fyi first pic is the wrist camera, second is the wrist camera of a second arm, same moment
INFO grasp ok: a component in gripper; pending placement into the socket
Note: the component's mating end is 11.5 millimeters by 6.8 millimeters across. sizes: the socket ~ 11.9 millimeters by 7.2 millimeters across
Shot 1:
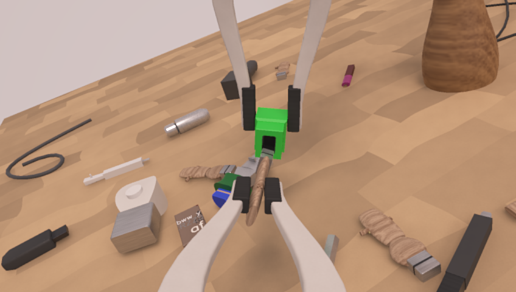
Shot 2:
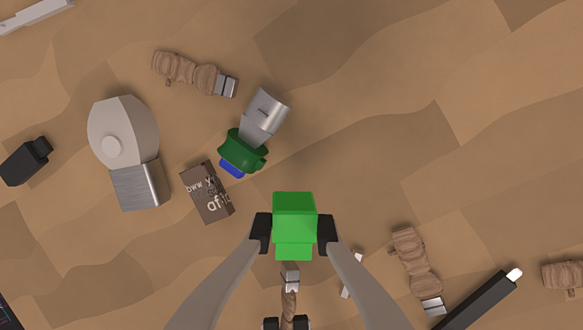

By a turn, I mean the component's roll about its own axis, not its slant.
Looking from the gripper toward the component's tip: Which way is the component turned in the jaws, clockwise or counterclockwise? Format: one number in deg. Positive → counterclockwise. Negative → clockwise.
-13.2
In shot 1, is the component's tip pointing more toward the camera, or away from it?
Away
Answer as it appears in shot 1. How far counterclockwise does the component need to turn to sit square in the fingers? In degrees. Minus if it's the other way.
13.2
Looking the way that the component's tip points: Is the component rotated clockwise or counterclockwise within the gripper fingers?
Clockwise
